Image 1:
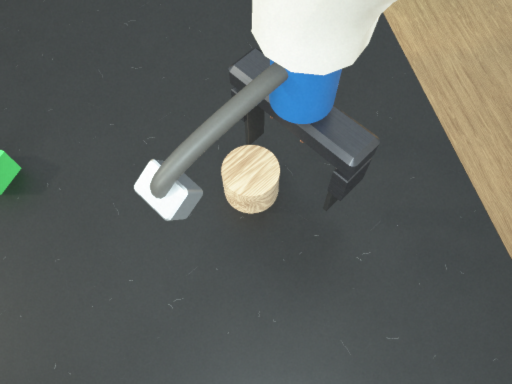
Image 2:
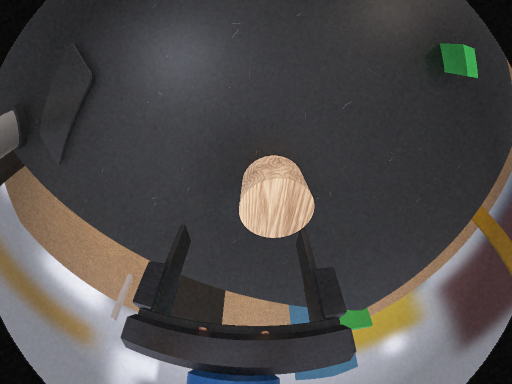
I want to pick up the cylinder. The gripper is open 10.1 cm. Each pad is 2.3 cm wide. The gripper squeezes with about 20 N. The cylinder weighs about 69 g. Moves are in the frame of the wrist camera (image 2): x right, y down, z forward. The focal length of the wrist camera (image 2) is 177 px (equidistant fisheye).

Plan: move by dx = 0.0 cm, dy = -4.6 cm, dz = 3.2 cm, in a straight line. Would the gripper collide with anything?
Yes
